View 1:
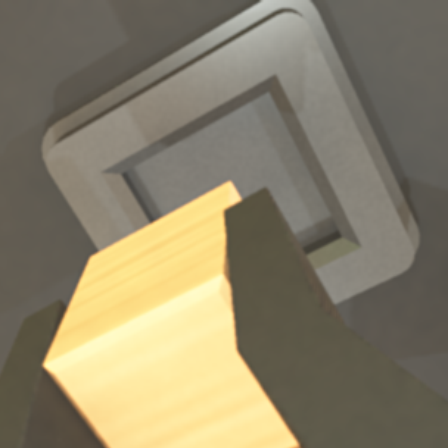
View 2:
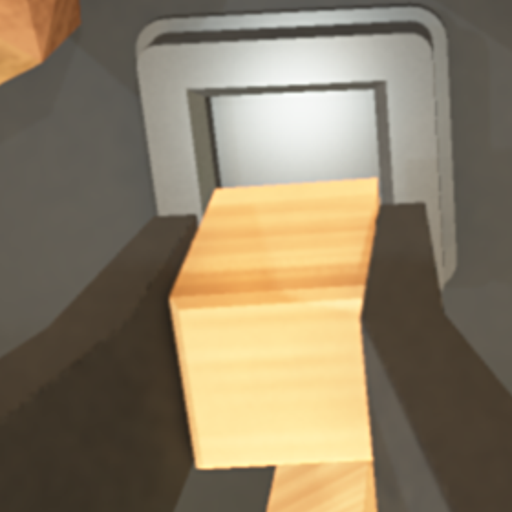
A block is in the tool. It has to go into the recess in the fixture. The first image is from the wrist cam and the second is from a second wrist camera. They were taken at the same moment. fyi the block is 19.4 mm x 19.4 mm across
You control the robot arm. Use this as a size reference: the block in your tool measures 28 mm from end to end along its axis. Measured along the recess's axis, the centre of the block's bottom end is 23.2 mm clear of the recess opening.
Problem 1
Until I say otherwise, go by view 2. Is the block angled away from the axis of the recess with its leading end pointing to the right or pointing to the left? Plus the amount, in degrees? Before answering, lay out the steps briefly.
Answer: Leading end at (305, 253)
20 mm back along its center line: (288, 340)
If it were straight, that would be at (282, 344)
The difference has a component of 4.9 px to the right
At about 9.58 px/mm, that's 4.9 / 9.58 = 0.5 mm
Its tail end leans asin(0.5 / 20) = 1° that way, so its leading end points to the left
Answer: Left, 1°

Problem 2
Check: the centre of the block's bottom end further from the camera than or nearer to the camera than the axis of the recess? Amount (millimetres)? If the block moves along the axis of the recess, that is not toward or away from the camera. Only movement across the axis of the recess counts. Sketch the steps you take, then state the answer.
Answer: View 2: leading end at (305, 253), recess at (294, 177)
View 1: leading end at (200, 282), recess at (232, 210)
Let g be the gap along the axis, d the offset away from view 2's camera, and s the offset to the right in view 2
s ≈ 4.1 mm
In view 2 it looks 8.5 mm out along the axis: 0.42 g + 0.91 d - 0.03 s = 8.5
In view 1 it looks 8.8 mm out along the axis: 0.3 g - 0.94 d + 0.15 s = 8.8
Solving: g = 23.3 mm, d = -1.3 mm
Answer: Nearer, 1.3 mm

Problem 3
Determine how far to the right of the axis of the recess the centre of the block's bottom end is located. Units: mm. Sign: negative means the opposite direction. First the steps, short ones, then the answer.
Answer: Leading end at (305, 253), recess at (294, 177)
Gap along the axis ≈ 23.2 mm
Pushed straight in, it lands at (324, 177)
Its miss has a component of 28.8 px to the right
Scale that way ≈ 6.96 px/mm
Offset = 28.8 / 6.96 = 4.1 mm
Answer: 4.1

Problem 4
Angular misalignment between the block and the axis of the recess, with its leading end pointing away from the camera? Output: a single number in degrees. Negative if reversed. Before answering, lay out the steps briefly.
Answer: Leading end at (305, 253)
20 mm back along its center line: (288, 340)
If it were straight, that would be at (282, 344)
The difference has a component of 5.7 px nearer to the camera
At about 8.24 px/mm, that's 5.7 / 8.24 = 0.7 mm
Its tail end leans asin(0.7 / 20) = 2° that way, so its leading end points further from the camera
Answer: 2
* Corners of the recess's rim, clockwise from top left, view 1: (119, 177), (269, 94), (343, 241), (199, 312)
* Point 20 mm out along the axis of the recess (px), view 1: (232, 258)
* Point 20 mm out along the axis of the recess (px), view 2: (273, 242)
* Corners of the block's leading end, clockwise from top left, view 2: (225, 192), (370, 182), (382, 313), (243, 321)
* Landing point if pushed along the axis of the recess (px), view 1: (205, 223)

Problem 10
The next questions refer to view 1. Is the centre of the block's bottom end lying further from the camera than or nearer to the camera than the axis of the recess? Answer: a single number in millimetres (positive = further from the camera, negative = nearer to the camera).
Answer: 2.2

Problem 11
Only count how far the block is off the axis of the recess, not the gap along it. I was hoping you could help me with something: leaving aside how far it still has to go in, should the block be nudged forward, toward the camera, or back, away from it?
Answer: forward

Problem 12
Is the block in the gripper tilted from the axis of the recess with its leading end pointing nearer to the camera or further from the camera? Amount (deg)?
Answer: Nearer, 2°
